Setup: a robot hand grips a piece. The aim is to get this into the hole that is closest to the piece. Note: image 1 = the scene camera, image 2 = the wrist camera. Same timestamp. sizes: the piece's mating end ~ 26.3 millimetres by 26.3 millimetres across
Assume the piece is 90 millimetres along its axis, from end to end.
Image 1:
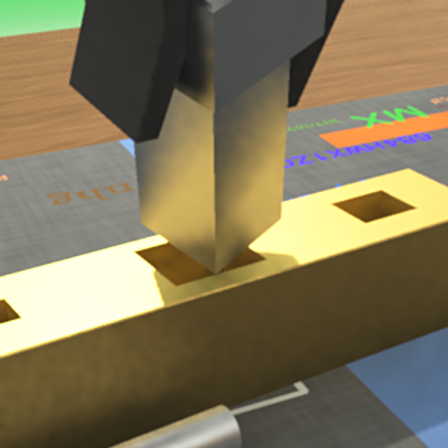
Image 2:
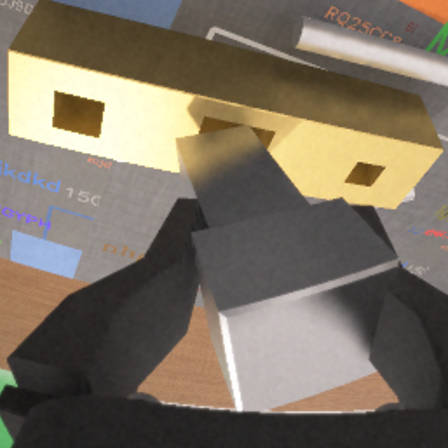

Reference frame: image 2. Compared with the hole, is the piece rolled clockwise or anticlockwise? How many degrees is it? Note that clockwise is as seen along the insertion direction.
anticlockwise, 19°
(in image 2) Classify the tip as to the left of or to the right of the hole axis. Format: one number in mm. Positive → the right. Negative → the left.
-5.5
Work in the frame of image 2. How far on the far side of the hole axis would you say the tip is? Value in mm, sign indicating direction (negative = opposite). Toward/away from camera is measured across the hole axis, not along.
-0.1
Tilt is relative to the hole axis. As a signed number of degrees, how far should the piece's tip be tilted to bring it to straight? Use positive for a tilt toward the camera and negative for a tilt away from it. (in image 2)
+21°
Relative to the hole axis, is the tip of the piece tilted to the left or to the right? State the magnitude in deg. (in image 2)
left, 14°
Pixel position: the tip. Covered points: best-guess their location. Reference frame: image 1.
(212, 224)
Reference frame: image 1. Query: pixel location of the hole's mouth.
(199, 255)
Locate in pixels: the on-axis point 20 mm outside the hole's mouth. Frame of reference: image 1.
(192, 185)
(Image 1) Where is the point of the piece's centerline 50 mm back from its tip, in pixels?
(209, 80)
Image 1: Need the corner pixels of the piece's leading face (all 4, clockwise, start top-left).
(147, 226), (209, 178), (275, 222), (215, 272)
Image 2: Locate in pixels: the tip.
(214, 163)
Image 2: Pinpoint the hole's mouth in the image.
(230, 149)
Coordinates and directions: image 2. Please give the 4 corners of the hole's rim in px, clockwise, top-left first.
(204, 116), (276, 131), (252, 177), (186, 164)
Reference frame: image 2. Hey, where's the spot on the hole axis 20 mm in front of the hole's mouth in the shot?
(230, 191)
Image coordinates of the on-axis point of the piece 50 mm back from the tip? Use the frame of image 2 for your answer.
(257, 244)
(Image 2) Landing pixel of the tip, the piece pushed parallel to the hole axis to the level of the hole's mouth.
(215, 148)
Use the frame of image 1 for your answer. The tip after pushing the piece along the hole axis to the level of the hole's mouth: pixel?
(214, 248)
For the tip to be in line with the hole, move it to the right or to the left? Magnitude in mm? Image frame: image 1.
left, 4.2 mm
